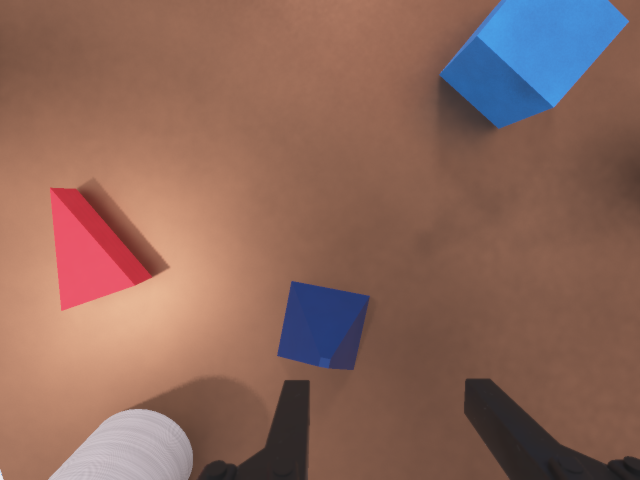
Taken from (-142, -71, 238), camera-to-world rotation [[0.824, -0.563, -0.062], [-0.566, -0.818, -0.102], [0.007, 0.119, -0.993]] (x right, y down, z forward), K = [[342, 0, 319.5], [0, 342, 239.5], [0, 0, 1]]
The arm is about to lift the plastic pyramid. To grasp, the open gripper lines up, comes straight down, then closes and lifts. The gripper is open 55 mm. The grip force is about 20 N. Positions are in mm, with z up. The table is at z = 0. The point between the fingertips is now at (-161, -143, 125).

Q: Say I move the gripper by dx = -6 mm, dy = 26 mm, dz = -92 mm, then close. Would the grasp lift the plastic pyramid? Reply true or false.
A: false

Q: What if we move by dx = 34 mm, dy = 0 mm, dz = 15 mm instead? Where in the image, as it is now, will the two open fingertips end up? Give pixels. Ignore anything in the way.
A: (400, 366) and (579, 365)

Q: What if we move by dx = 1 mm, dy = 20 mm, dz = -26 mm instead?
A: (287, 325) and (416, 324)

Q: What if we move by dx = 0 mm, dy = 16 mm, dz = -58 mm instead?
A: (294, 309) and (400, 308)

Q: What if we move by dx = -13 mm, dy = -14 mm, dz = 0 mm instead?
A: (301, 446) and (453, 445)
